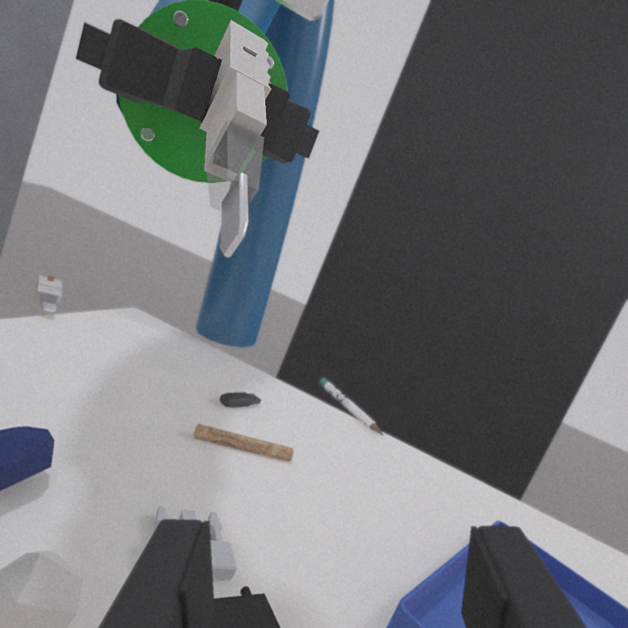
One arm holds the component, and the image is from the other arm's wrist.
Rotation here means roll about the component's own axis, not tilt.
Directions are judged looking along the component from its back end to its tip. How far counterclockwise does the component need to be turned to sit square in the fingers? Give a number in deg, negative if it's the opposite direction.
-3
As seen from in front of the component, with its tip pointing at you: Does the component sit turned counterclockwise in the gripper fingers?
No
